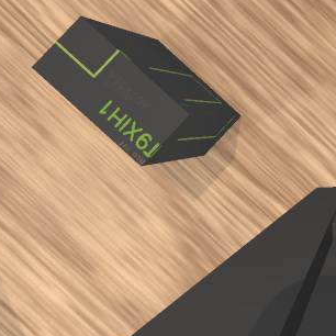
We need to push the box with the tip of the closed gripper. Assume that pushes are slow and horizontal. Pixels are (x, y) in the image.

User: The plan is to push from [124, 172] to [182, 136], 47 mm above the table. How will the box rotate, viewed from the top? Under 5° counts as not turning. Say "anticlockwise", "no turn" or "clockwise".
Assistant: anticlockwise
